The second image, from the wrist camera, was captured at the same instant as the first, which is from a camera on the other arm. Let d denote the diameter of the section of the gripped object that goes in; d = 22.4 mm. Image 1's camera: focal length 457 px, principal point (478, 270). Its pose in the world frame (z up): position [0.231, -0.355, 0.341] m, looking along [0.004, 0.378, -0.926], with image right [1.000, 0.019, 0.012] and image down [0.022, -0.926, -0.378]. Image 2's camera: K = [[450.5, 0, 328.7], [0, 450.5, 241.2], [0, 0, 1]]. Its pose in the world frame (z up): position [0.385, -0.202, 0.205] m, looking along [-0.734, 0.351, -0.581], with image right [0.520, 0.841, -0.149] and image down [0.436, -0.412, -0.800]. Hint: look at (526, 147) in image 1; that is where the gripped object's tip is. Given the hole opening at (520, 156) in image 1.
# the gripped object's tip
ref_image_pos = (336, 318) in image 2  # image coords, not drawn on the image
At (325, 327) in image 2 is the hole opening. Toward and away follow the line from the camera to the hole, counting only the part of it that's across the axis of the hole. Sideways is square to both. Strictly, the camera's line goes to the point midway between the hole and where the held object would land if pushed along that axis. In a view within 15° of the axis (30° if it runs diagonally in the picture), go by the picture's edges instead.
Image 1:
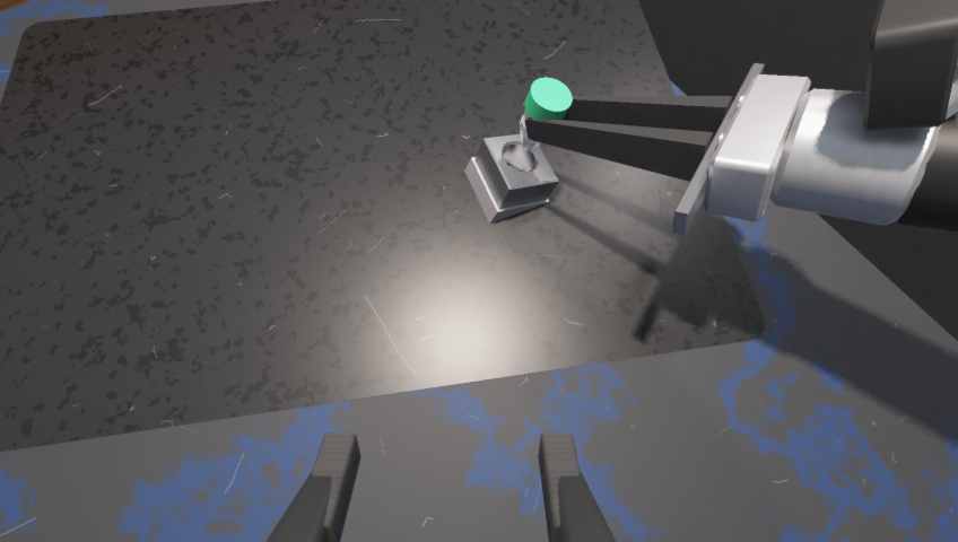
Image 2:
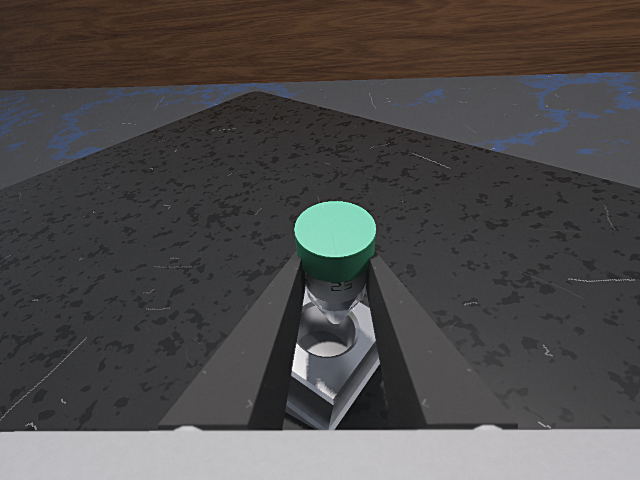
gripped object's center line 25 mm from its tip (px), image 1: (537, 123)
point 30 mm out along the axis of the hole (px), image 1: (536, 126)
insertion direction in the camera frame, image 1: [-0.28, 0.46, 0.84]
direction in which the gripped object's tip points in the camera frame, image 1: [-0.21, 0.39, 0.89]
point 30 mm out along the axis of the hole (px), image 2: (332, 282)
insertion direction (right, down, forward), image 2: [-0.09, 0.70, 0.71]
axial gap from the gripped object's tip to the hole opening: 6.9 mm
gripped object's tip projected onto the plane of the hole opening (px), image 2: (334, 327)
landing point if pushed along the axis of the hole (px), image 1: (522, 153)
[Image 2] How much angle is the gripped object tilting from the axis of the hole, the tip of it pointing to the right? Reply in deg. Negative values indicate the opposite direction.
6
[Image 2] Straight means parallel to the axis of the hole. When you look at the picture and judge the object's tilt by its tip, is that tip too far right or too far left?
The tip is too far right.
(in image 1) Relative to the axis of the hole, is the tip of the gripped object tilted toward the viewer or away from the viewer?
away
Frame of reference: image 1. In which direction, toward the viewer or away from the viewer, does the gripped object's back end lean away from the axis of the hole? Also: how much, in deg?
6° toward
